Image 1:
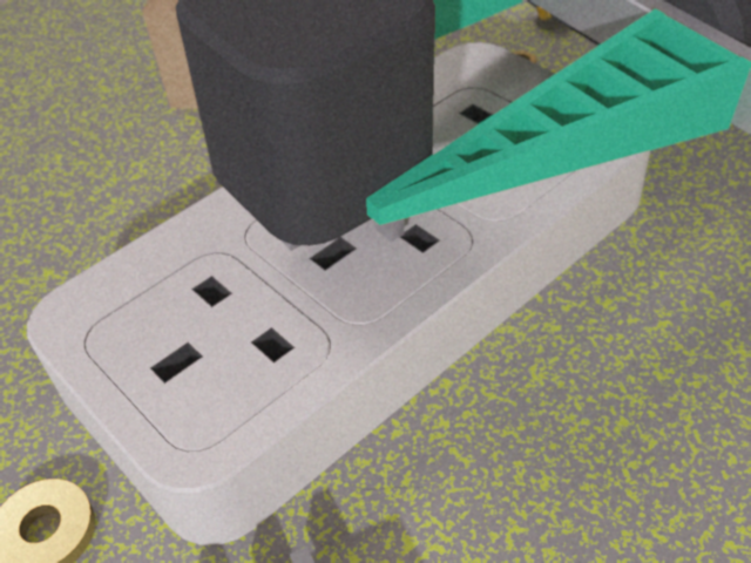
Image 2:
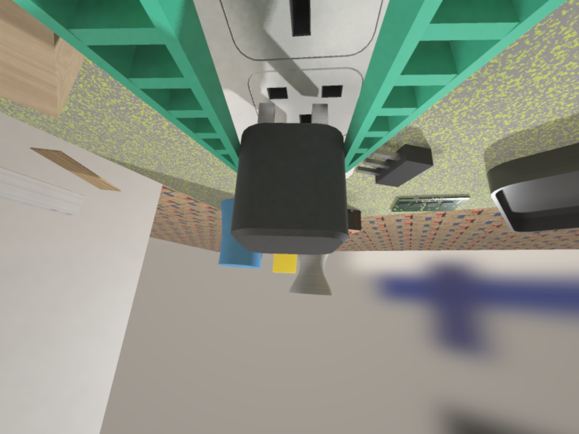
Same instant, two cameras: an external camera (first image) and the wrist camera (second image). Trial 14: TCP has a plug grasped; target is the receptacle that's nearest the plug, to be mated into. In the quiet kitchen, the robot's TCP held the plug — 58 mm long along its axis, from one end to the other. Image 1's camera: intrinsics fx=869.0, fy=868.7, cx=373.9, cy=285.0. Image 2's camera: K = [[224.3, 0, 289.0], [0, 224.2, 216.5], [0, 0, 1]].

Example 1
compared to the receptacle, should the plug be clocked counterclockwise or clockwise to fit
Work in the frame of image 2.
counterclockwise
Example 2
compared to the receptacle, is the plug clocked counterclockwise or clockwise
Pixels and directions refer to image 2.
clockwise
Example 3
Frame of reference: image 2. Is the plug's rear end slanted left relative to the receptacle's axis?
No
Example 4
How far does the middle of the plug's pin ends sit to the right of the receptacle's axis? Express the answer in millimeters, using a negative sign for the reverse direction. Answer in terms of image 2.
-5
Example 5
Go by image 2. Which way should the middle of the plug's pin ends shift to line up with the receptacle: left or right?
Right
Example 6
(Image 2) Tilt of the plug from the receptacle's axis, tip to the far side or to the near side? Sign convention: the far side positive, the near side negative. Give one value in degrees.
+1
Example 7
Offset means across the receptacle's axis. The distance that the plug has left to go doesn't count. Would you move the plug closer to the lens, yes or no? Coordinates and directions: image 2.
Yes
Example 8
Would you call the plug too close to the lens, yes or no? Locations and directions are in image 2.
No
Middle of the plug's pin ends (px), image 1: (327, 225)
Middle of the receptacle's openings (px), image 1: (357, 236)
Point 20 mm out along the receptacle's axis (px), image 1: (349, 170)
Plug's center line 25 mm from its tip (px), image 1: (318, 140)
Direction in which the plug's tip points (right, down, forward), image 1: [0.04, 0.66, 0.75]
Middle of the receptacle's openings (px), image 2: (305, 110)
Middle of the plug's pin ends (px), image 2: (293, 122)
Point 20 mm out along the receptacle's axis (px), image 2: (303, 148)
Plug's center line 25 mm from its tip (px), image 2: (291, 170)
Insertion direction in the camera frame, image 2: [0.07, -0.95, 0.29]
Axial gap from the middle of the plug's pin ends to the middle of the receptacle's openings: 3 mm
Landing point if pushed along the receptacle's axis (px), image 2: (293, 116)
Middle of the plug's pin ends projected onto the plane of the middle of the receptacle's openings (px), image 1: (329, 234)
